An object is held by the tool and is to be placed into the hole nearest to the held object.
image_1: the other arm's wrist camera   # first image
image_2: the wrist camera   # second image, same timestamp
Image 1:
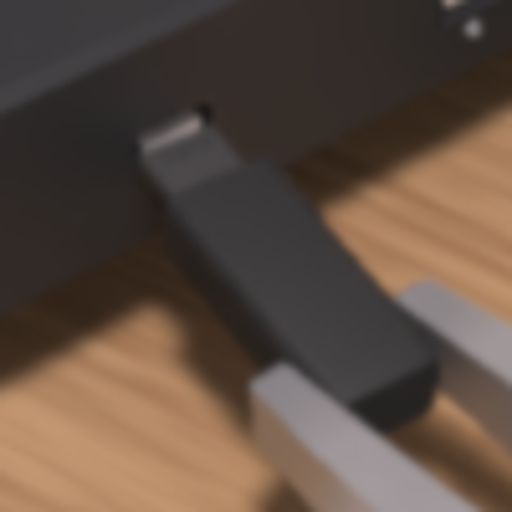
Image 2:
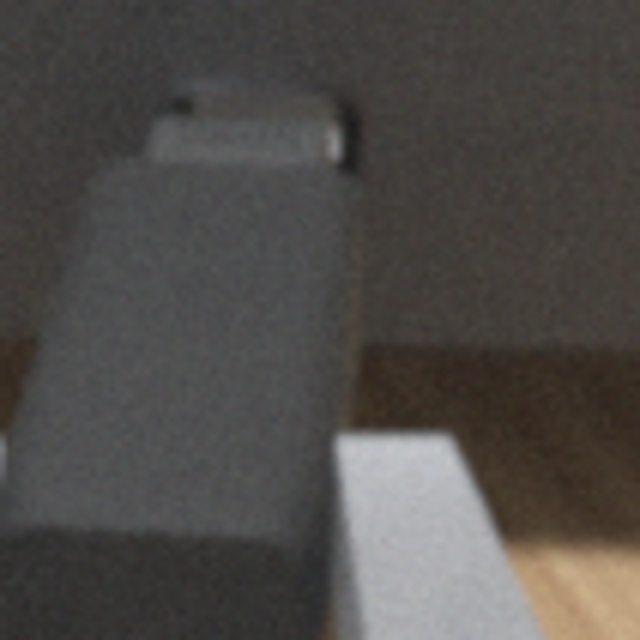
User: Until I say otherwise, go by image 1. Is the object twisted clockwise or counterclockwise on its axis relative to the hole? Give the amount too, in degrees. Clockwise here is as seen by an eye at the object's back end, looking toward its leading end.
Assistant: counterclockwise, 1°

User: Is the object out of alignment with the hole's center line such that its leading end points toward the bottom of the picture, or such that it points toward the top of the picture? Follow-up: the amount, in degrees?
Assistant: up, 9°

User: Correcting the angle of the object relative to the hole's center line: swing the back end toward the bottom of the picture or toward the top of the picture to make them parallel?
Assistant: up

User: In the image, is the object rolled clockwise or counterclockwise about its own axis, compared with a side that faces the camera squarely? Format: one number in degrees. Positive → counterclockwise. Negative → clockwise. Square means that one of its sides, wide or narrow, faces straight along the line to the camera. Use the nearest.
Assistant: -26

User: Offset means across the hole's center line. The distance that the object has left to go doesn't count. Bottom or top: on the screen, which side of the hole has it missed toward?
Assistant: bottom

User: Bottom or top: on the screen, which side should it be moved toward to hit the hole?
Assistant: top
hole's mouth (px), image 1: (175, 140)
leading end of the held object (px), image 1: (175, 157)
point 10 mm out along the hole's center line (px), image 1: (222, 178)
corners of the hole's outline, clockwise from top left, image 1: (135, 136), (211, 98), (214, 144), (140, 182)
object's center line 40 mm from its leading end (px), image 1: (344, 356)
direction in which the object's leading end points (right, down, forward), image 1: [-0.58, -0.71, 0.40]
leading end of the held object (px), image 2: (241, 168)
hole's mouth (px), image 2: (265, 149)
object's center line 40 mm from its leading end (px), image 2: (171, 512)
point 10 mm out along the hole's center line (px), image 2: (270, 205)
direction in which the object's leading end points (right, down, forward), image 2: [0.11, -0.38, 0.92]
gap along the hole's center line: 2.0 mm
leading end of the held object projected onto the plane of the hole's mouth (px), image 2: (241, 157)
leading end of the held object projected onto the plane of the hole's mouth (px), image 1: (166, 149)

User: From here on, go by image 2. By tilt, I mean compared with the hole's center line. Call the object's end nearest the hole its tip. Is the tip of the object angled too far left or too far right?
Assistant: Too far right
